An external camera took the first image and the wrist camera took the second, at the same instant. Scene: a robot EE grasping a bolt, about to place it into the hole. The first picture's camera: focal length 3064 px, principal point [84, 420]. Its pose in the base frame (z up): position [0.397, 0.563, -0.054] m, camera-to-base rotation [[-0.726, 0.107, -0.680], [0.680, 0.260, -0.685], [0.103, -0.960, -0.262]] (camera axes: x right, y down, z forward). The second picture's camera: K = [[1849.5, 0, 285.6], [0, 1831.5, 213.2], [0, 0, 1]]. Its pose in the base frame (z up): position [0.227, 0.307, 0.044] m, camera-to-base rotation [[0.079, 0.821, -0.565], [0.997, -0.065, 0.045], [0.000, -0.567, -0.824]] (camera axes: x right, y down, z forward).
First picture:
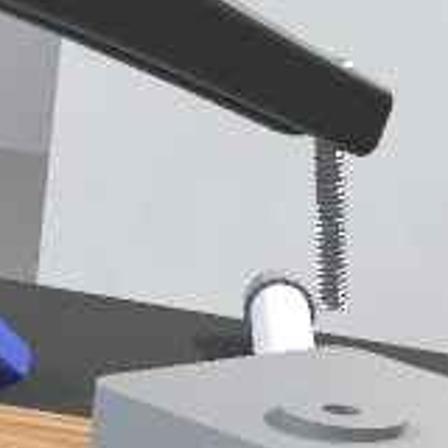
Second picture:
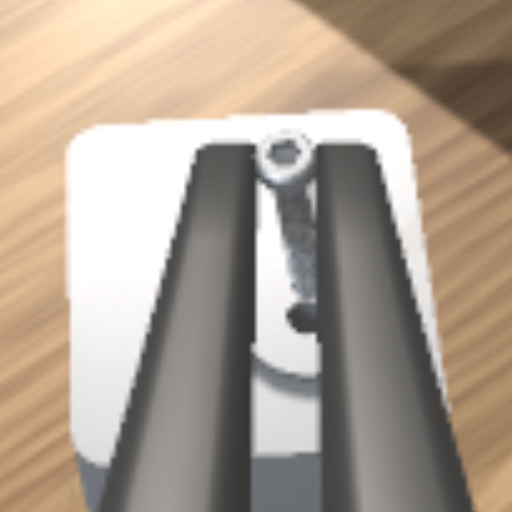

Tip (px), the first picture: [332, 307]
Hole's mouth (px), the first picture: [341, 410]
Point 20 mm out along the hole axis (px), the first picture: [361, 256]
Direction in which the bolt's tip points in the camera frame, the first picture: [0.04, 0.96, 0.26]
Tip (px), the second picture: [308, 285]
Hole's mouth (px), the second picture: [307, 316]
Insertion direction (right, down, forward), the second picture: [0.00, 0.57, 0.82]
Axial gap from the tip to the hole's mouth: 13.8 mm
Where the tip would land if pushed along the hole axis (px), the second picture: [307, 344]
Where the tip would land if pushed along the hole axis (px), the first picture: [318, 412]
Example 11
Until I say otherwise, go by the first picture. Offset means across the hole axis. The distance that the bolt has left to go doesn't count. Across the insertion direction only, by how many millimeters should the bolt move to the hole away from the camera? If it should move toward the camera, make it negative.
+2.9 mm
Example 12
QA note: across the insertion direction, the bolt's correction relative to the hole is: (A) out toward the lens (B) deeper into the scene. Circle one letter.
B
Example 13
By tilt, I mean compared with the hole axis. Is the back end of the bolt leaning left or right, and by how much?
Left, 8°
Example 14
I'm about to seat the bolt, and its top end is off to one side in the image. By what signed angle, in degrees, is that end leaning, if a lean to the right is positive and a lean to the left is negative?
-8°
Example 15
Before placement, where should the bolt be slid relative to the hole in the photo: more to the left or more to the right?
It should be slid more to the right.
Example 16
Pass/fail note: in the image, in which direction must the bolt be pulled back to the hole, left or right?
Right
